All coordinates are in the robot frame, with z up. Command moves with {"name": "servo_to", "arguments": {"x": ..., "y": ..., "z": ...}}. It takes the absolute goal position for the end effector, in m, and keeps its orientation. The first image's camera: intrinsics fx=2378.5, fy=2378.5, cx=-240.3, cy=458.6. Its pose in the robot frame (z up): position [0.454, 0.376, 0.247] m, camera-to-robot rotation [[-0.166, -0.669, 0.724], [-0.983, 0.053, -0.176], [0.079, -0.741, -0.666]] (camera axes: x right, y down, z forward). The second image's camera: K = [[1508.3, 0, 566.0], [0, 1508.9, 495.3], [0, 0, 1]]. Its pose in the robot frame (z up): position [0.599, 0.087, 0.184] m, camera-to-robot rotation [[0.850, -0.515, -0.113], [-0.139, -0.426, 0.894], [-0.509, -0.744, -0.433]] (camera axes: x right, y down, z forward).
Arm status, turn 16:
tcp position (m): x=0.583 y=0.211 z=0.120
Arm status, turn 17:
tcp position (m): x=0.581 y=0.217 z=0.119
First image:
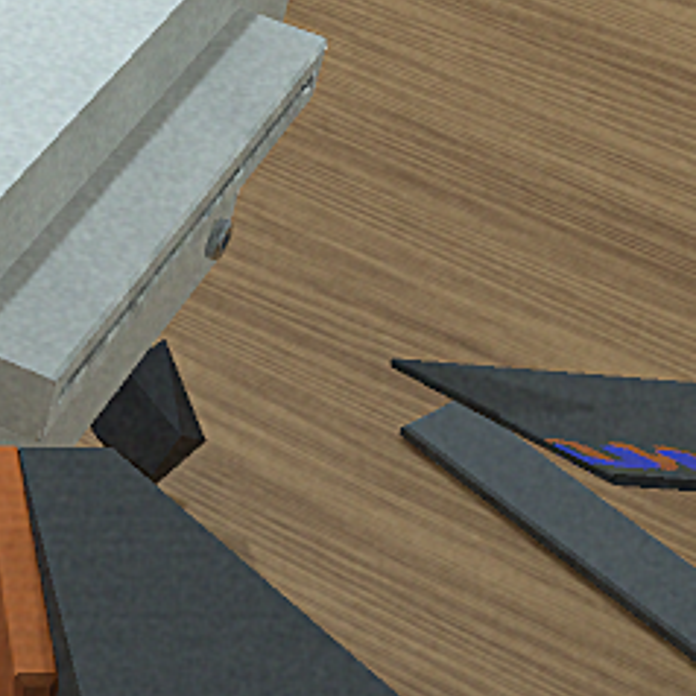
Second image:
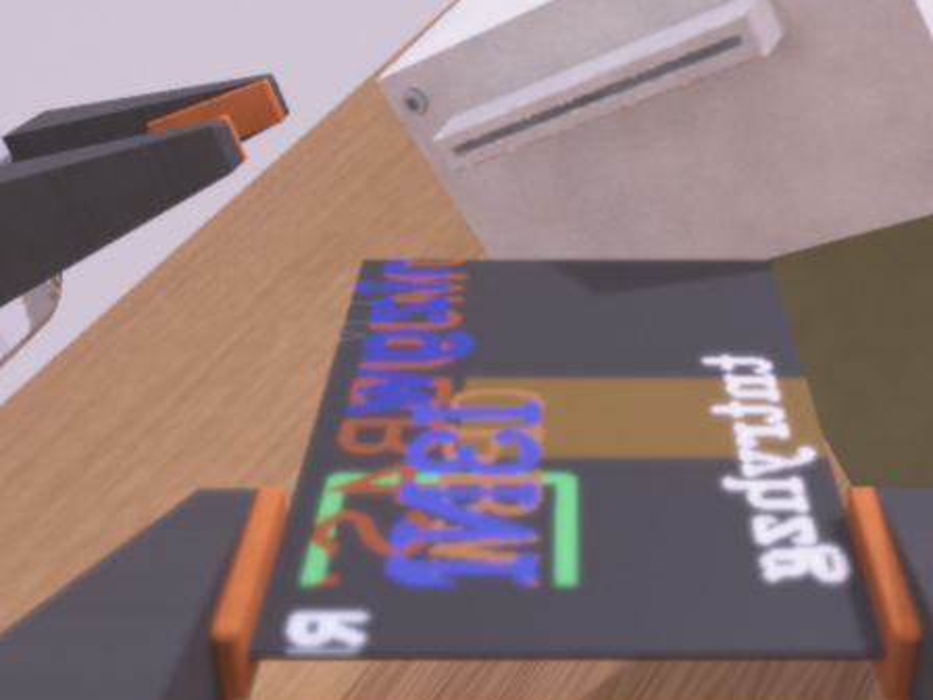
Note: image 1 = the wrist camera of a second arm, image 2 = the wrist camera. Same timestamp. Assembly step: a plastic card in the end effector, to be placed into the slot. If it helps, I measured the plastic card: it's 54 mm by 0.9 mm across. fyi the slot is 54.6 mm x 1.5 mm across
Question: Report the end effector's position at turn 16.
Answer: x=0.583 y=0.211 z=0.120
